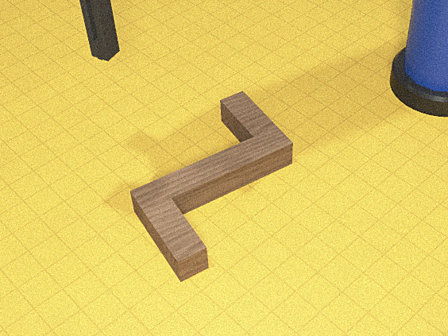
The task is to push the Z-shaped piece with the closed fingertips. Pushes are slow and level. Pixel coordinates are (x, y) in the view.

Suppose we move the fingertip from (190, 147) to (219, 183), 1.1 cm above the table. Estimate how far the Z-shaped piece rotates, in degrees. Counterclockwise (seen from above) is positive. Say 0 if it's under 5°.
0
